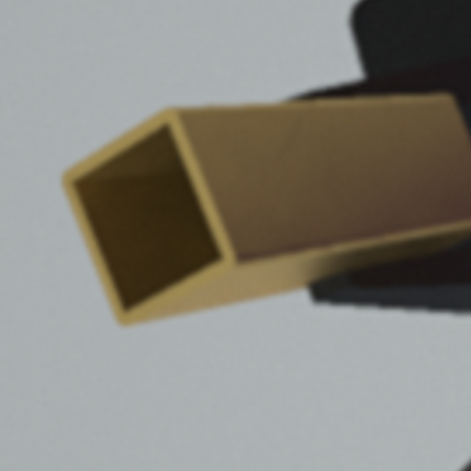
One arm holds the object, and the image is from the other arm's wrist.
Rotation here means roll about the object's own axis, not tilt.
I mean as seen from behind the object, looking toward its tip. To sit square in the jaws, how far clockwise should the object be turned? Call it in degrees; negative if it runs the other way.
-8

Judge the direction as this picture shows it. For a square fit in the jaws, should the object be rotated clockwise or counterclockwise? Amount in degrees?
clockwise, 8°

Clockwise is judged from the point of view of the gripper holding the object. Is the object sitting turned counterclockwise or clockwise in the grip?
clockwise

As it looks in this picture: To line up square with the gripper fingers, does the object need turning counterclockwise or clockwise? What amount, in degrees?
clockwise, 8°
